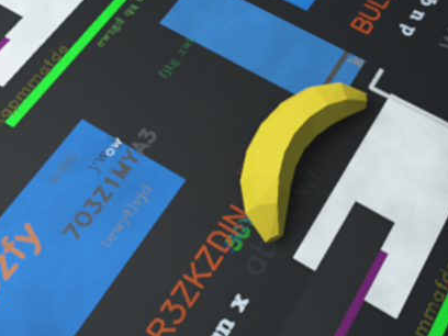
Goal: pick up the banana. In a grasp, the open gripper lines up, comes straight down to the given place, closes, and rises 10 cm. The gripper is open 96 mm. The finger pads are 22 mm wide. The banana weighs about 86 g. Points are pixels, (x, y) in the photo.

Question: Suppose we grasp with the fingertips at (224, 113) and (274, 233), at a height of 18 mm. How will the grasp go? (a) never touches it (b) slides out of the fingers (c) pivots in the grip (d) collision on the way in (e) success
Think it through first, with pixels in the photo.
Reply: Way in: clear.
The fingers overlap it by 13 mm from their tips.
They meet a corner or a slope.
That's too steep for friction to hold.
Answer: b
